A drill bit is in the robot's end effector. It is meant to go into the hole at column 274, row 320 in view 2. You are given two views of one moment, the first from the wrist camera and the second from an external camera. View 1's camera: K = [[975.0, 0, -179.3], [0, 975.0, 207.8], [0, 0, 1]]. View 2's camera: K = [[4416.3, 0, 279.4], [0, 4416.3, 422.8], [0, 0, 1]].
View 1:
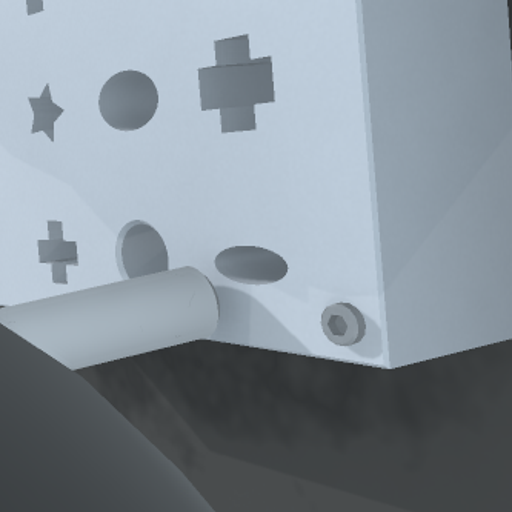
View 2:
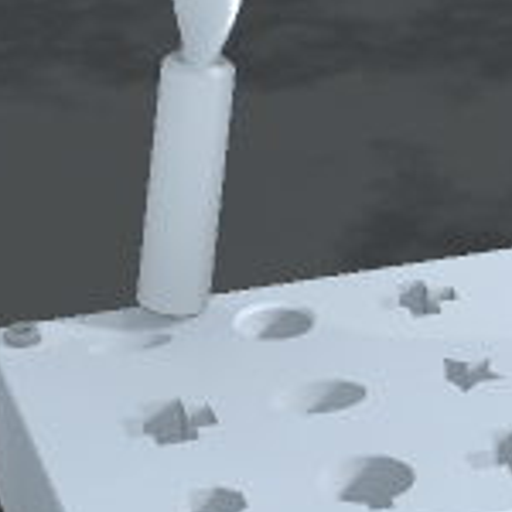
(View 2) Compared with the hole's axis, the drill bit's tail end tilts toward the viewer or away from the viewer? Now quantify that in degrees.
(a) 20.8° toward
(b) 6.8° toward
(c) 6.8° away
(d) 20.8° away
c

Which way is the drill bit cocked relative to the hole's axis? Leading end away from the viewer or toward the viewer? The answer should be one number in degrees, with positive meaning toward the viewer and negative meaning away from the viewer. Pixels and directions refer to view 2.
6.8

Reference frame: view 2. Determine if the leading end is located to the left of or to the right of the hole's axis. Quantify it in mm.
Left, 16.1 mm

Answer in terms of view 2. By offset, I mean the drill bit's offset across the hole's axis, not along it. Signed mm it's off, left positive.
16.1 mm

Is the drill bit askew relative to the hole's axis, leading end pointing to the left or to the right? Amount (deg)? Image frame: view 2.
Left, 9.3°

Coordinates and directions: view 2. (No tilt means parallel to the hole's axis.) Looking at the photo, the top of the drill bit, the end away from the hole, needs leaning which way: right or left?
left
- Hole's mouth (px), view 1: [141, 257]
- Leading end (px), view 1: [201, 300]
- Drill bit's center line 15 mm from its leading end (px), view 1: [115, 320]
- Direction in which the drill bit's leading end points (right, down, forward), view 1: [0.96, -0.19, 0.21]
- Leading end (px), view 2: [171, 309]
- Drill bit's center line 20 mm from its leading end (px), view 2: [185, 189]
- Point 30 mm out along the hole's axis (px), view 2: [265, 147]
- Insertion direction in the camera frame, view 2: [0.05, 0.88, 0.47]
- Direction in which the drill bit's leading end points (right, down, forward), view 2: [-0.11, 0.93, 0.36]
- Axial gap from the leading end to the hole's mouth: 1.9 mm
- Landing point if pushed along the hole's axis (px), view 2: [172, 319]
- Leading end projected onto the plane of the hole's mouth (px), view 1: [210, 298]
